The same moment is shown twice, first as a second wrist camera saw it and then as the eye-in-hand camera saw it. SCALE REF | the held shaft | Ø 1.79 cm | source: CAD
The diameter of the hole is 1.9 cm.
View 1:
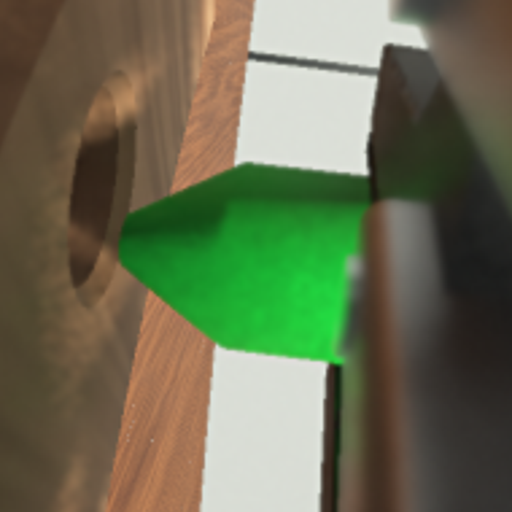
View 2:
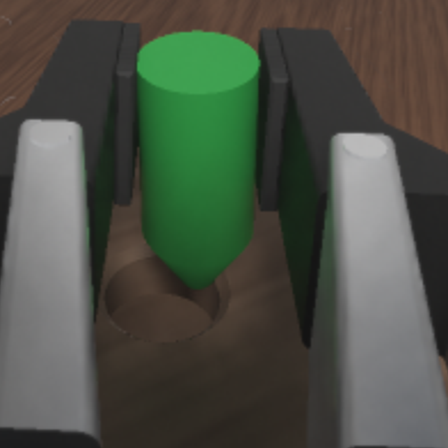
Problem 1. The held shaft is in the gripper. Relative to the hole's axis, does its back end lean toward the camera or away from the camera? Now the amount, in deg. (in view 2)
4 degrees toward

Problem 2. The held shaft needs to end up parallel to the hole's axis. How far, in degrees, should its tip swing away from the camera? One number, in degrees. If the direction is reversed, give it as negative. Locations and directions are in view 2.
-4

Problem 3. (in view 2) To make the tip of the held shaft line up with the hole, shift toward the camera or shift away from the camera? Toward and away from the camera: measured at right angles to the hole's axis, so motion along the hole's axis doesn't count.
Toward

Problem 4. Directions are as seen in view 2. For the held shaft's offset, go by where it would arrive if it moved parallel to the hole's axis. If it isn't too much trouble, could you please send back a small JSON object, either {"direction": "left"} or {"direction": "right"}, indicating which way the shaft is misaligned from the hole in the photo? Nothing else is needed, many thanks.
{"direction": "right"}

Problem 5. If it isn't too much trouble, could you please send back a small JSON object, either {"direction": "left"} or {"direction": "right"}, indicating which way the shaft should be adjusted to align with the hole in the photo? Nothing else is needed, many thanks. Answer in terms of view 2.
{"direction": "left"}

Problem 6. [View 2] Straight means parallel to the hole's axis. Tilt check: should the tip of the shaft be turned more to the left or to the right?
left

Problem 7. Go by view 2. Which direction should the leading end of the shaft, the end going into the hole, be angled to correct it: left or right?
left
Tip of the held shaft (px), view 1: (127, 240)
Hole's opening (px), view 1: (106, 189)
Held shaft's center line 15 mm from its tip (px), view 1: (280, 261)
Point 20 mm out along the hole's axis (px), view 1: (321, 219)
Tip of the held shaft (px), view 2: (197, 276)
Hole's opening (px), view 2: (162, 288)
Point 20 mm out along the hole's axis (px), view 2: (166, 183)
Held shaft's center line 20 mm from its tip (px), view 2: (197, 175)
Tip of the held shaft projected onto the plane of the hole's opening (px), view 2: (197, 285)
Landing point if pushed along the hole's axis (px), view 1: (109, 237)
